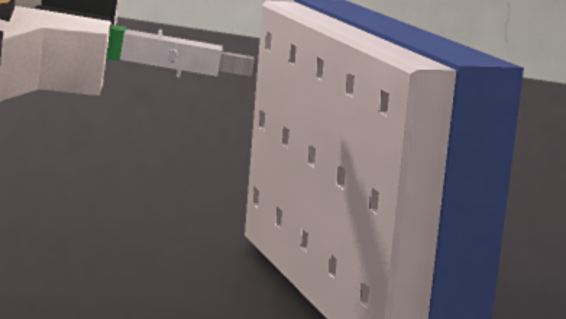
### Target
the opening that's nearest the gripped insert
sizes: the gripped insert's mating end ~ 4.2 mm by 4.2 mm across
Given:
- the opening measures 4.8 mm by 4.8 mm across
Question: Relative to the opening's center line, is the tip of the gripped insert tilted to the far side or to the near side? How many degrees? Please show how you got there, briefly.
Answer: If it were straight, the gripped insert would be seen about 74° from end-on
It's seen about 88° from end-on
Its rear end leans 88 - 74 = 14° to the far side, so its tip points to the near side
Answer: Near side, 14°
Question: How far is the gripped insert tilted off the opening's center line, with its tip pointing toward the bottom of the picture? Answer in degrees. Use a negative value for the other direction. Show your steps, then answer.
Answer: Tip at (252, 66)
30 mm back along its center line: (130, 45)
If it were straight, that would be at (131, 63)
The difference has a component of 17.5 px toward the top of the picture
At about 4.21 px/mm, that's 17.5 / 4.21 = 4.2 mm
Its rear end leans asin(4.2 / 30) = 8° that way, so its tip points toward the bottom of the picture
Answer: +8
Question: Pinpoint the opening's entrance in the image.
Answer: (319, 68)
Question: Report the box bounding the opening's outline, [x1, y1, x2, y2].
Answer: [315, 57, 323, 80]
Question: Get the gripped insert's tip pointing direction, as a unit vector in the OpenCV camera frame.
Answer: [0.99, 0.16, 0.04]
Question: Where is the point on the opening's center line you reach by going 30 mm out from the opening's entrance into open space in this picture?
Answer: (201, 65)
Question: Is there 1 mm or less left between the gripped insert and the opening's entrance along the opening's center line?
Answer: No
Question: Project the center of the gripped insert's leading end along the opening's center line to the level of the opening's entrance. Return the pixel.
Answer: (319, 68)
